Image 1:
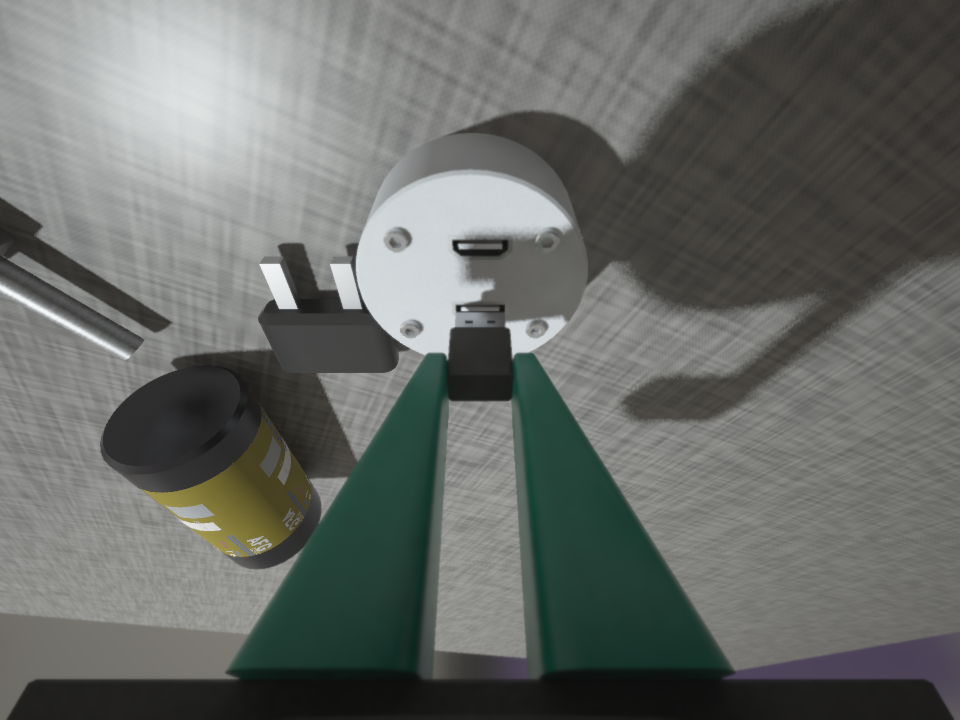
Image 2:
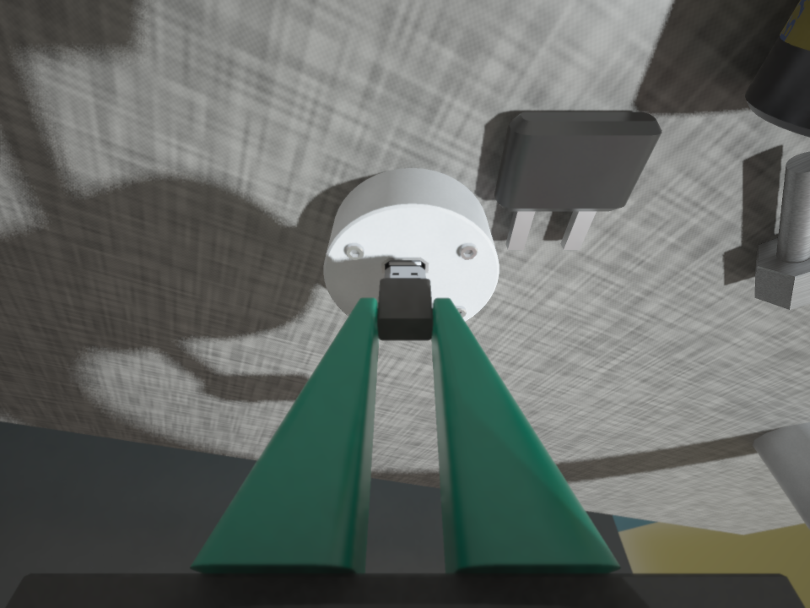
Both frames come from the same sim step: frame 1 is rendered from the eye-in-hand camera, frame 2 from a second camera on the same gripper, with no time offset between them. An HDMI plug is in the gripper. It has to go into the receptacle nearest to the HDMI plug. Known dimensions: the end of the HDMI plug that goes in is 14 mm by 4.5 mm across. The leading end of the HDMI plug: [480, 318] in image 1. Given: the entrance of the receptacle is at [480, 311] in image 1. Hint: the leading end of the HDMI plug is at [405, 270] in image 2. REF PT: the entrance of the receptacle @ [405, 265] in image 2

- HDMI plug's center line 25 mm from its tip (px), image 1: [480, 384]
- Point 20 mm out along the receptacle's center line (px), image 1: [480, 360]
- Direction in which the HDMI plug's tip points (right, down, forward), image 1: [0.00, -0.72, 0.69]
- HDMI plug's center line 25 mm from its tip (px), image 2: [405, 326]
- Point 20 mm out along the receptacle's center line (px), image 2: [405, 306]
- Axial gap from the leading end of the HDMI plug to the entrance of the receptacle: 3 mm
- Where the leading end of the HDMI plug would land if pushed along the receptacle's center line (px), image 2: [405, 265]
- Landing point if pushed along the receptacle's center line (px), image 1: [480, 311]
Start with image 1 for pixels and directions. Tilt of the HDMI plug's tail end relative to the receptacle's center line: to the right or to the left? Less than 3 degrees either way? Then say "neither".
neither
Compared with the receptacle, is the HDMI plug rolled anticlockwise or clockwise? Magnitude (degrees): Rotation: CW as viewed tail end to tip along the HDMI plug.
0 degrees
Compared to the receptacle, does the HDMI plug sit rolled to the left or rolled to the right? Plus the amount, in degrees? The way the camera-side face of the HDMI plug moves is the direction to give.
0 degrees
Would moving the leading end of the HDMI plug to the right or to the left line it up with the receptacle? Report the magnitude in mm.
0 mm
